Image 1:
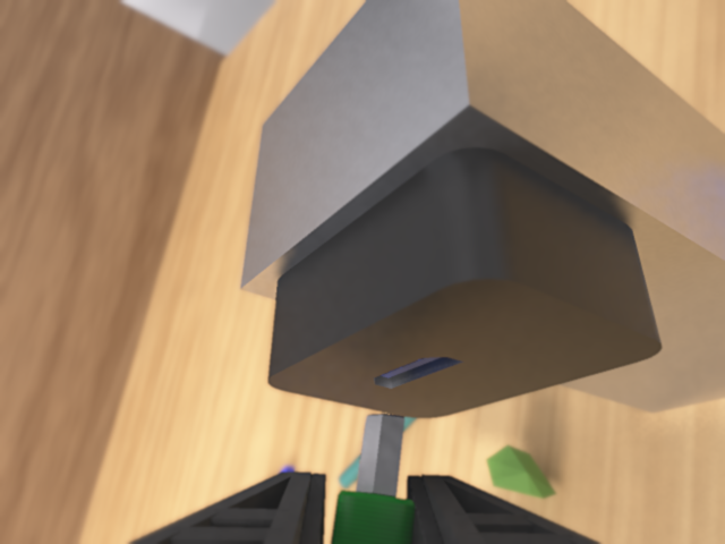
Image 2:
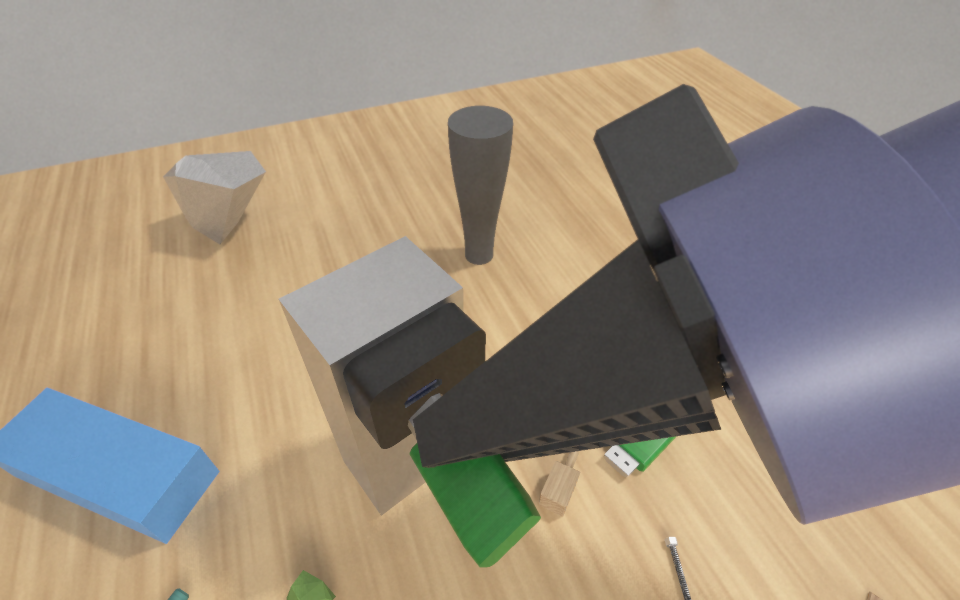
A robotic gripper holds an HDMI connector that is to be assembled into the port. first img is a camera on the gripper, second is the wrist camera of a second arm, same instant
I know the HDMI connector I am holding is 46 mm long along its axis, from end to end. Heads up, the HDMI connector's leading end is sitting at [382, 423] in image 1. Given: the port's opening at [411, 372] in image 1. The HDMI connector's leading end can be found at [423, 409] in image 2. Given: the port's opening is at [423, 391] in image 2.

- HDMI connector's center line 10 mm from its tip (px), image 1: [372, 507]
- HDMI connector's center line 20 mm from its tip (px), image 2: [457, 460]
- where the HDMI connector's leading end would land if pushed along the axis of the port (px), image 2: [412, 396]
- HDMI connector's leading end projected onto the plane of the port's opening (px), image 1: [382, 377]

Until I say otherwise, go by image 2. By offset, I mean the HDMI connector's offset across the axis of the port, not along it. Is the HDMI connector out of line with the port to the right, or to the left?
left

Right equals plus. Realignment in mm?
3.4 mm

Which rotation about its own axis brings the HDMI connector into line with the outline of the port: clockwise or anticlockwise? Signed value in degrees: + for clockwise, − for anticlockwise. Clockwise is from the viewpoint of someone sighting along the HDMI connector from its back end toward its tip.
+34

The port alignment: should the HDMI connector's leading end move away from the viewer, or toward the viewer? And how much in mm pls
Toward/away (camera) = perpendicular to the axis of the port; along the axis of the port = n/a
2.7 mm away

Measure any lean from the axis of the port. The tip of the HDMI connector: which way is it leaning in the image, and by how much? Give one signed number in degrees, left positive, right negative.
-6°

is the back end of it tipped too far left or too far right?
left

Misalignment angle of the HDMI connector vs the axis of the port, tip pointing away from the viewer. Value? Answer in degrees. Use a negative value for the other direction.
+5

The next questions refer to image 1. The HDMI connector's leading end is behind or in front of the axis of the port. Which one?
behind

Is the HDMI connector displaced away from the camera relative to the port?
Yes
